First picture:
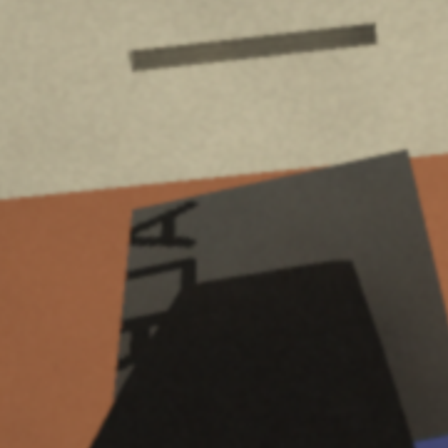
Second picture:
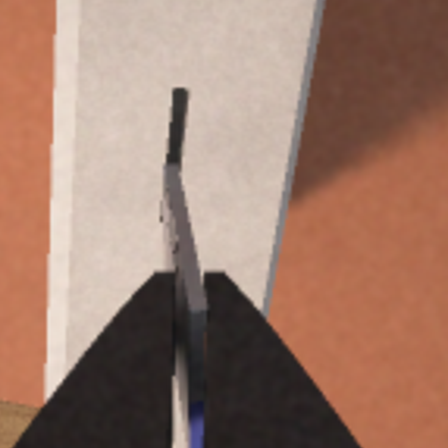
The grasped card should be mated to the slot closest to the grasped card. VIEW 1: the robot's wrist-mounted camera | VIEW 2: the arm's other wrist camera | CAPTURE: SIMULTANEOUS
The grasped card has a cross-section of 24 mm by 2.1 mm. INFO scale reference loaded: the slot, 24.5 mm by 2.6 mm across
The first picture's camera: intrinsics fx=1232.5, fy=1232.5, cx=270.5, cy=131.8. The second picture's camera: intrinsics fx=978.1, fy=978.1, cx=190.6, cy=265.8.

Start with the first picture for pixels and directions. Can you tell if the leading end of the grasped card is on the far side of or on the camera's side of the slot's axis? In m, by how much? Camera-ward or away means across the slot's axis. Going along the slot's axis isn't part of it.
camera's side, 0.0004 m
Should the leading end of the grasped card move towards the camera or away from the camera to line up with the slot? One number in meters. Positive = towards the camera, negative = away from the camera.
-0.0004
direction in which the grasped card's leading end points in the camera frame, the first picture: [-0.04, -0.53, 0.85]
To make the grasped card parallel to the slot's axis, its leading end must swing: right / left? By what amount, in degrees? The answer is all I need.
right, 2.2°
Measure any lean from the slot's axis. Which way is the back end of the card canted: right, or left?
It's canted right.
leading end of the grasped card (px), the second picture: (170, 234)
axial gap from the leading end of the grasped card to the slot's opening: 0.0207 m
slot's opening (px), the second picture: (174, 158)
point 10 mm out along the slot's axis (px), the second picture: (173, 187)
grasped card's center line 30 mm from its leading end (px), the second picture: (195, 375)
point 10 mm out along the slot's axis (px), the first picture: (250, 111)
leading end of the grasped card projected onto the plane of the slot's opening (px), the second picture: (173, 169)
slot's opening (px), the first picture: (251, 47)
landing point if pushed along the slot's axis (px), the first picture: (272, 45)
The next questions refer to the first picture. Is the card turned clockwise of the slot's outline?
No.
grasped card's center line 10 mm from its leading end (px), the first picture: (275, 260)
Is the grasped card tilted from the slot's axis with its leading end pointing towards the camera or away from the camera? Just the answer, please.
away
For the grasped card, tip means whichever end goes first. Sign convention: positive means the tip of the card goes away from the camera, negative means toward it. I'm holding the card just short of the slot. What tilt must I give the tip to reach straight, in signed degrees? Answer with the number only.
-7.8
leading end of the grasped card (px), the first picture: (271, 188)
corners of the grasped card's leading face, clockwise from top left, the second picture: (163, 164), (178, 163), (177, 297), (163, 298)
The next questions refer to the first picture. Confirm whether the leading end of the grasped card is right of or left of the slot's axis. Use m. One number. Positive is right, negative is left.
0.0020
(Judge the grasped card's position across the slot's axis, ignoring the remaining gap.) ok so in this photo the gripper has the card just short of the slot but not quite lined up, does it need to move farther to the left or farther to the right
farther to the left
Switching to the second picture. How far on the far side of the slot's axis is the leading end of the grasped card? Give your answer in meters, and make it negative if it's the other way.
0.0020
